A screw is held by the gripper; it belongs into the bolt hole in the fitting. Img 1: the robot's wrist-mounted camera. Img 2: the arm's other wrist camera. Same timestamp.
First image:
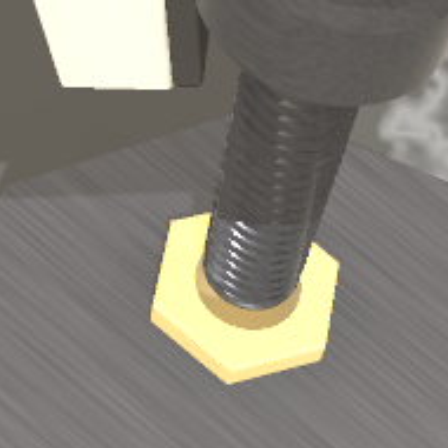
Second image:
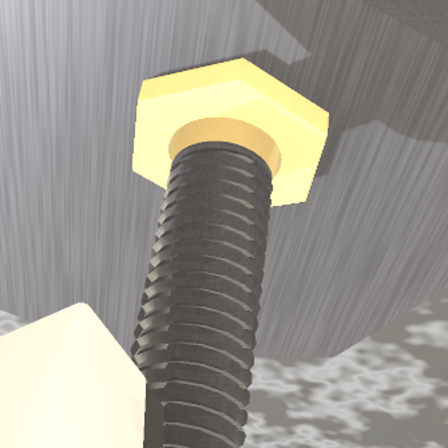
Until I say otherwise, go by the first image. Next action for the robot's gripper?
It's lined up and straight, so push it straight in.
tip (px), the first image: (250, 268)
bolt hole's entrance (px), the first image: (248, 282)
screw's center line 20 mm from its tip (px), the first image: (286, 138)
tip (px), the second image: (221, 173)
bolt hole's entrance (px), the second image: (224, 156)
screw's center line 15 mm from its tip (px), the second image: (199, 311)
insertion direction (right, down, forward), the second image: [0.16, -0.73, 0.66]
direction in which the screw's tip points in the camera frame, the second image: [0.16, -0.73, 0.66]
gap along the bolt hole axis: 2 mm
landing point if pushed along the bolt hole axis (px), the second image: (224, 154)
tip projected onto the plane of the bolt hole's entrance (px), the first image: (247, 281)
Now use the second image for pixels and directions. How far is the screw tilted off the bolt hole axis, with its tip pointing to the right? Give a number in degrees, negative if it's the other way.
0
